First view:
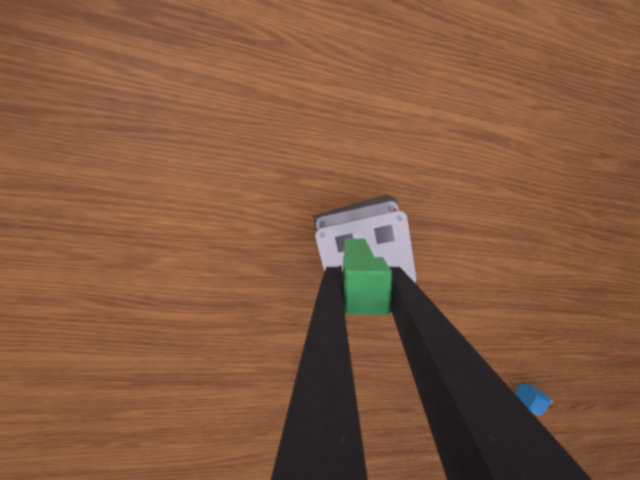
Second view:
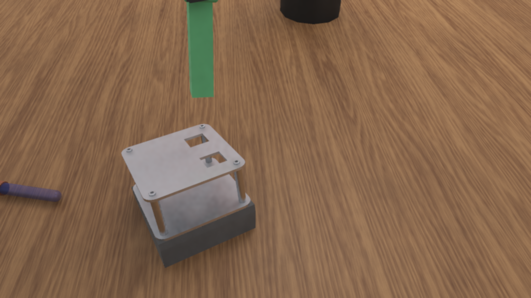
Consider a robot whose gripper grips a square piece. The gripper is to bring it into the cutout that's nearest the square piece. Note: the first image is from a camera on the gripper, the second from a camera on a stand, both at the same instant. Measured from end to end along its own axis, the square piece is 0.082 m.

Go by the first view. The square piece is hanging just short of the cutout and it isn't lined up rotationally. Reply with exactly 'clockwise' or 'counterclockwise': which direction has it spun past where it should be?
clockwise

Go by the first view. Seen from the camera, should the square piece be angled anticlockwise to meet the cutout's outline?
Yes

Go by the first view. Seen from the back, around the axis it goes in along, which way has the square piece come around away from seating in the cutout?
Clockwise

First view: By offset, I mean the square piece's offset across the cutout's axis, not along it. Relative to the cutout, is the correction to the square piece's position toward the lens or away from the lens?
Away from the lens

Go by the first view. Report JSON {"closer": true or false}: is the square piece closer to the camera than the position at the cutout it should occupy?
{"closer": true}

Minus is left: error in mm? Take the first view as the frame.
5.5 mm

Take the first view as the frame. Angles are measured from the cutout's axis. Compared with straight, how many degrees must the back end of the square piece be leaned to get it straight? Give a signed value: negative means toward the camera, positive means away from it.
+9°
